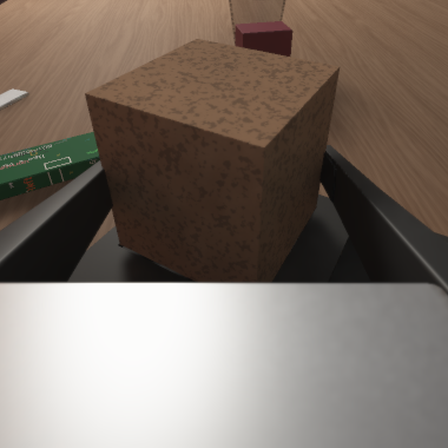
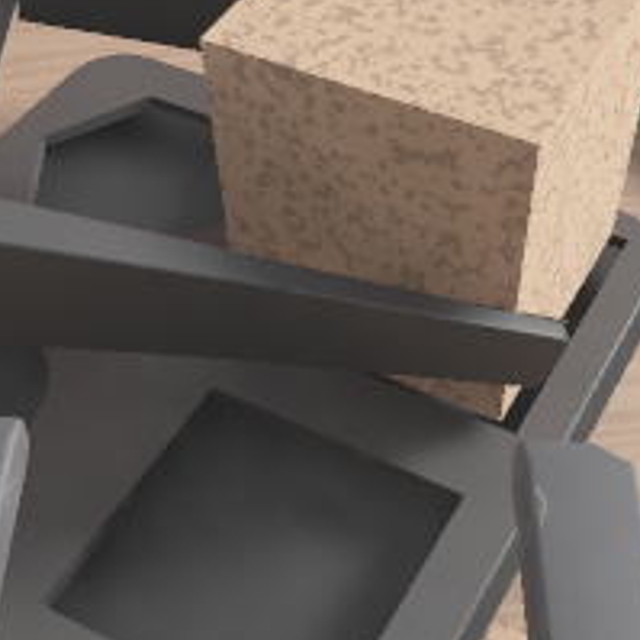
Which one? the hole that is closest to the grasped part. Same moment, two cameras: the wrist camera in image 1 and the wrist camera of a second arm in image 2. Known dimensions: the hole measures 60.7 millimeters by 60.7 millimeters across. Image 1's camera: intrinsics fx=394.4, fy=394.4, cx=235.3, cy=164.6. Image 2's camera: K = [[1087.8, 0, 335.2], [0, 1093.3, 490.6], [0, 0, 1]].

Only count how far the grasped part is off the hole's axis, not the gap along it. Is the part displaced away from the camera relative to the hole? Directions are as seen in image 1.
No
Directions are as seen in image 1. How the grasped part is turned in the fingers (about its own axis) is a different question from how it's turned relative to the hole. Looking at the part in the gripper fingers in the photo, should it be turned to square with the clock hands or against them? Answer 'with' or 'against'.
against
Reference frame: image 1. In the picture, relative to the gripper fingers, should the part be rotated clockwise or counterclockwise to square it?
It should be rotated counterclockwise.
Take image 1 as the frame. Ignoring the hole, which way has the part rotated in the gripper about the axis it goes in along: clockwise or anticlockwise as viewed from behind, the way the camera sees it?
clockwise
